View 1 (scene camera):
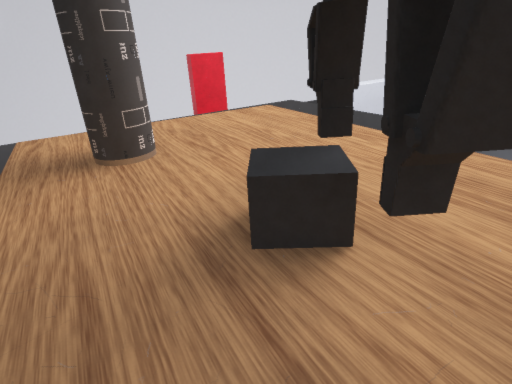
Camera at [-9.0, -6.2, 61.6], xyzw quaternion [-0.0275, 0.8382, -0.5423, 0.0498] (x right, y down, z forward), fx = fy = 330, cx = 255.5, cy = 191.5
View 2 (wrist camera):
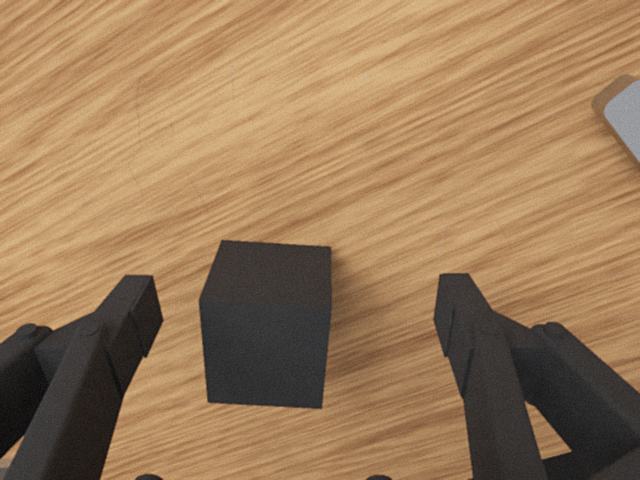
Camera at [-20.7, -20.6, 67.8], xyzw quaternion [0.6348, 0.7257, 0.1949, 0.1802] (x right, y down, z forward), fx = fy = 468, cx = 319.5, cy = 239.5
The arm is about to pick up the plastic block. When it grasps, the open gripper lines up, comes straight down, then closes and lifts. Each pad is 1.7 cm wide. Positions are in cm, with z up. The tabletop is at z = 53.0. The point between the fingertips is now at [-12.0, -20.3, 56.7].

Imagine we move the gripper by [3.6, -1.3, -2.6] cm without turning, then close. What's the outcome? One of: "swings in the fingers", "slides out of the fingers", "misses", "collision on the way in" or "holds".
holds

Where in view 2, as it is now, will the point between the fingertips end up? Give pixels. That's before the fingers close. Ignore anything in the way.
[258, 325]

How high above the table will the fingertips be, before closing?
1.1 cm
